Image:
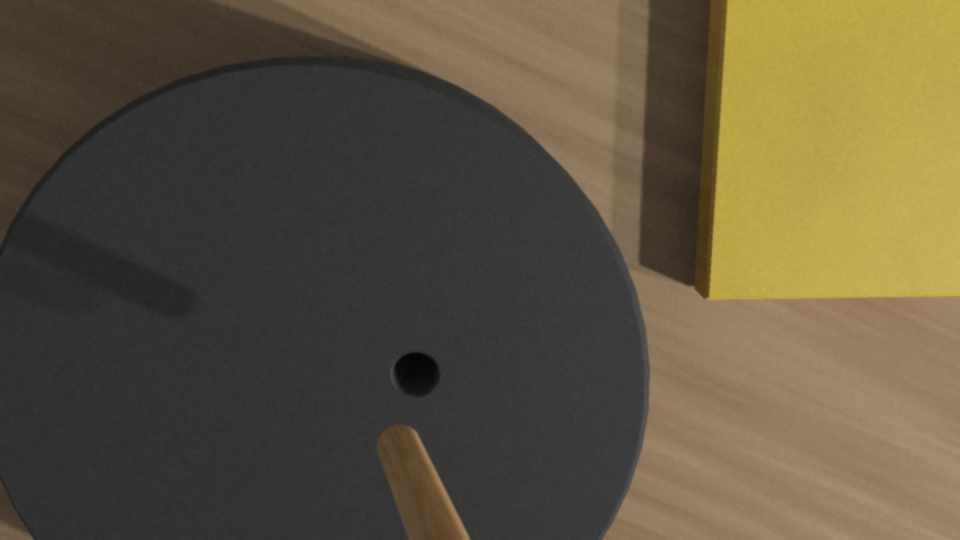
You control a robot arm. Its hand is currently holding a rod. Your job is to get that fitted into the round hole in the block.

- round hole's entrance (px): [415, 374]
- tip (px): [398, 444]
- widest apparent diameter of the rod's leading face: 43 px
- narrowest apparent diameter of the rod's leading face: 39 px
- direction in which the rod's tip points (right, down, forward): [-0.23, -0.15, 0.96]
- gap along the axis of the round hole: 23.1 mm
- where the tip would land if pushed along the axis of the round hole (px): [405, 383]
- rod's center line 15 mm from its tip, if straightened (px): [392, 498]
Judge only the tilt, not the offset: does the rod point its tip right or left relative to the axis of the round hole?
left
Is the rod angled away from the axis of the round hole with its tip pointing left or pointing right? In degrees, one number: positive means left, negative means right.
10
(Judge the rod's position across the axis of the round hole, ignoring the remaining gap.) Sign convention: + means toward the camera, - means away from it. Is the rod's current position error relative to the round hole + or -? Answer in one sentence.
The error is -.
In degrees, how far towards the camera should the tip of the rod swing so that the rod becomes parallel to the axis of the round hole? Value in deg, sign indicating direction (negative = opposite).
7
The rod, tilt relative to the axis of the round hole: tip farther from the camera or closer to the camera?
farther
